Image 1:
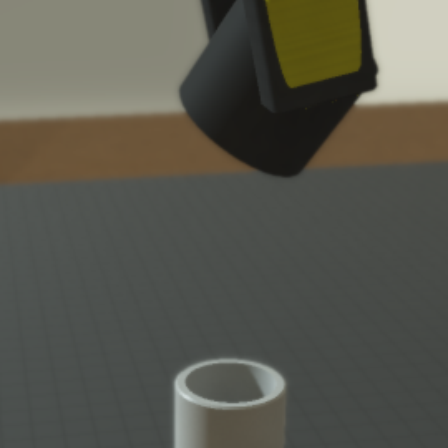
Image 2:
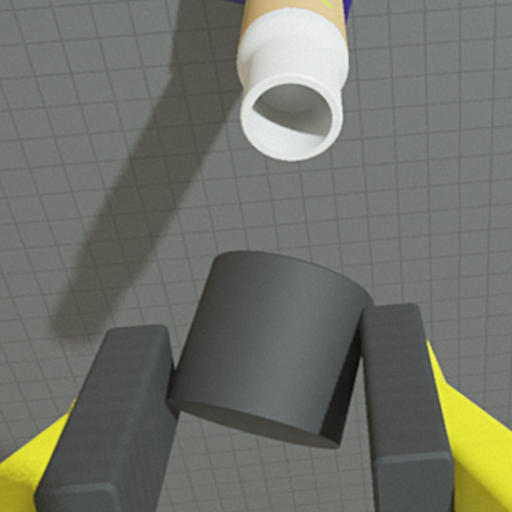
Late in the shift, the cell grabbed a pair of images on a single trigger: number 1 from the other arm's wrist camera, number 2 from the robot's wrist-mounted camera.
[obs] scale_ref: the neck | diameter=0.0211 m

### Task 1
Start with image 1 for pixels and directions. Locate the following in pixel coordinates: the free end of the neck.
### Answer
(230, 381)
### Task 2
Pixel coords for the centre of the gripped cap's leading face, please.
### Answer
(241, 128)
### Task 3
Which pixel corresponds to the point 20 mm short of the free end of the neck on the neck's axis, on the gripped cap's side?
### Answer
(232, 283)
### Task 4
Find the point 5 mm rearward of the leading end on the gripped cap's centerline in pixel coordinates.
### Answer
(257, 105)
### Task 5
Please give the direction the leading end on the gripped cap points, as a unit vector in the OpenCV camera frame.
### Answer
[-0.51, 0.68, 0.53]
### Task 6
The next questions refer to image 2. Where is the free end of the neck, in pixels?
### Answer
(291, 119)
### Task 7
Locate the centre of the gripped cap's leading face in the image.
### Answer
(293, 282)
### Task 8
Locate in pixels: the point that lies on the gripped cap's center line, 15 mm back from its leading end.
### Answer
(265, 379)
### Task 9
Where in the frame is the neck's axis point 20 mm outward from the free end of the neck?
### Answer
(290, 173)
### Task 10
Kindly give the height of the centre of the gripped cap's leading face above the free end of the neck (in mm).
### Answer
48.4
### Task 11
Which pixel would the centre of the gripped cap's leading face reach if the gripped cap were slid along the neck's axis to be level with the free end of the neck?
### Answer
(296, 123)
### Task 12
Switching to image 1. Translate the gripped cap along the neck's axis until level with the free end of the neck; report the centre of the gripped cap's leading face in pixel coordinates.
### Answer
(235, 379)
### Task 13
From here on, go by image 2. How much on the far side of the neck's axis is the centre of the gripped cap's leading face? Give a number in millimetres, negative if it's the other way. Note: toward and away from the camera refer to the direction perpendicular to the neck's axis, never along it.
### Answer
1.1
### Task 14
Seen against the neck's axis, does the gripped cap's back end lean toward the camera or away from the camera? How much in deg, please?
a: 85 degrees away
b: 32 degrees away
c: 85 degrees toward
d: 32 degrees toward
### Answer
b
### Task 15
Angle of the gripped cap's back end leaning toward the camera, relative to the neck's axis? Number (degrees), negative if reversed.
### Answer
-32
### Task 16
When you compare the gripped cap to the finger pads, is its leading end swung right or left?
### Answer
Right
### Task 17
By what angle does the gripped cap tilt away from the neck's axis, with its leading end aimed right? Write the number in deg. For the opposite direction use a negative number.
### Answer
15
